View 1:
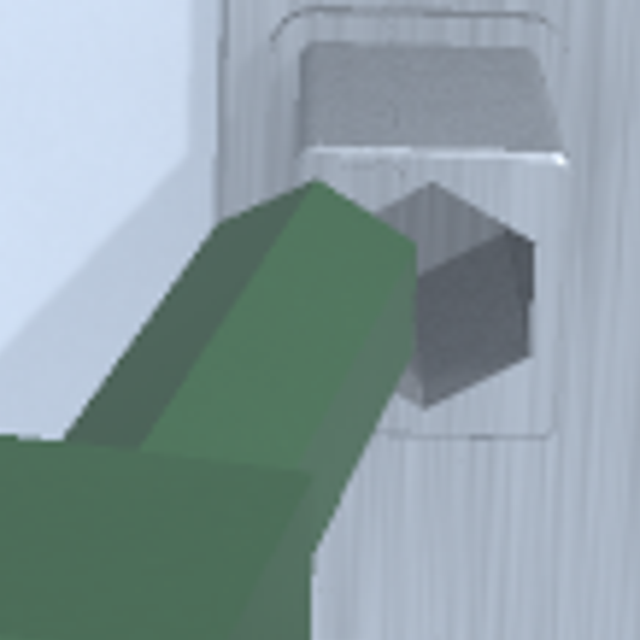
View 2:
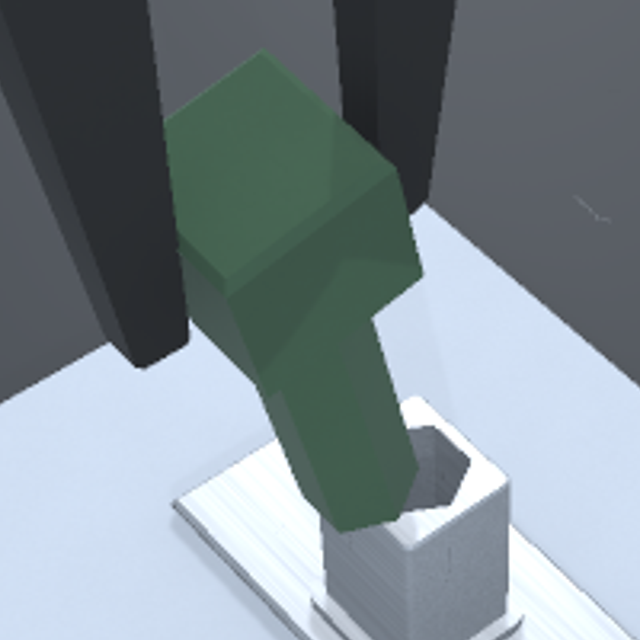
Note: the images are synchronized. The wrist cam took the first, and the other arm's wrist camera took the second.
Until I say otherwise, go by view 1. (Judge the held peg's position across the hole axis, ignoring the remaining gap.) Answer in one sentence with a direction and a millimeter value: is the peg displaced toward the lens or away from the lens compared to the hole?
It is displaced 2 mm toward the lens.

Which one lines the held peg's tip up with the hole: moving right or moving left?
right

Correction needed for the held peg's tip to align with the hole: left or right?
right

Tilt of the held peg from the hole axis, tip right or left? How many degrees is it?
13 degrees right

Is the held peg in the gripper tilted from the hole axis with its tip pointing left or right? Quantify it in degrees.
13 degrees right

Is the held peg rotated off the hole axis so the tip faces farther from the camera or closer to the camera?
closer

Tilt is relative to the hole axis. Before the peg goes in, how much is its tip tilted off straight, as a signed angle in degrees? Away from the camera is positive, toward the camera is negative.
-3°
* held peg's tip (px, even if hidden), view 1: [317, 283]
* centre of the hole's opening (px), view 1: [428, 296]
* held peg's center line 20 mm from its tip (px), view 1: [238, 414]
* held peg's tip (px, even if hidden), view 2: [361, 484]
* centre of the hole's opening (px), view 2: [412, 468]
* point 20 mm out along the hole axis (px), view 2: [408, 359]
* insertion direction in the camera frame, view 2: [-0.05, 0.65, 0.76]
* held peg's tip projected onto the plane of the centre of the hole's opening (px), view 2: [361, 492]
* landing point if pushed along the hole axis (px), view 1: [317, 276]
